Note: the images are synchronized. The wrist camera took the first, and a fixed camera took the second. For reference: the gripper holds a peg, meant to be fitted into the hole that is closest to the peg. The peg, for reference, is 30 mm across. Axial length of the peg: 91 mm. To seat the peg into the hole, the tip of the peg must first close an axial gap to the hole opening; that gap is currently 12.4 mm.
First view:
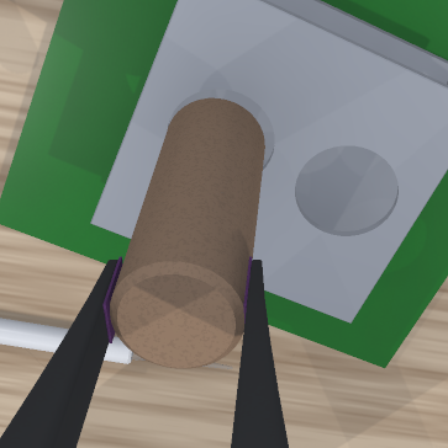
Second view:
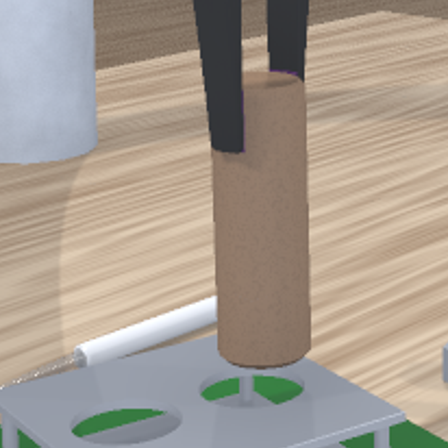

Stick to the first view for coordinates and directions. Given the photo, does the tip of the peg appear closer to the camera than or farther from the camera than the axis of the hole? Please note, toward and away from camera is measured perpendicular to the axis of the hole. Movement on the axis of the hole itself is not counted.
closer
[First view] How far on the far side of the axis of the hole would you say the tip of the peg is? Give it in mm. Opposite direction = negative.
-5.2
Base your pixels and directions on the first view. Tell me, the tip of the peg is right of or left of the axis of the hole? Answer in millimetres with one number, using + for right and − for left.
-1.3
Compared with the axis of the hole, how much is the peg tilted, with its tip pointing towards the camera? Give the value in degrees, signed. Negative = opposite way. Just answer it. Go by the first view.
0.0
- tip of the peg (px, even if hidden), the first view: (216, 141)
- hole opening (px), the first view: (221, 139)
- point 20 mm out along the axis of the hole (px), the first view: (214, 168)
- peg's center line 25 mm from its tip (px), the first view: (207, 180)
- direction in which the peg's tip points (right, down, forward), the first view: [0.00, -0.55, 0.83]
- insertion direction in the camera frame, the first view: [0.00, -0.55, 0.84]
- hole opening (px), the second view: (252, 386)
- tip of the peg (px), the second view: (264, 353)
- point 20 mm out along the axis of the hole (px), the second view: (250, 328)
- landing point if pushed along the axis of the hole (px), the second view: (265, 389)
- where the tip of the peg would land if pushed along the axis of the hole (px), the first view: (220, 123)
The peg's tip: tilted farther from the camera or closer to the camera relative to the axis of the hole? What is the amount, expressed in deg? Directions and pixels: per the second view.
0.2° farther
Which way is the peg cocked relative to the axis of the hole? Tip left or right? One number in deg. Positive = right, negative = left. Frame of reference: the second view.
0.2
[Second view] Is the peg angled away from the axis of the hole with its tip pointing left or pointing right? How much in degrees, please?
0.2° right
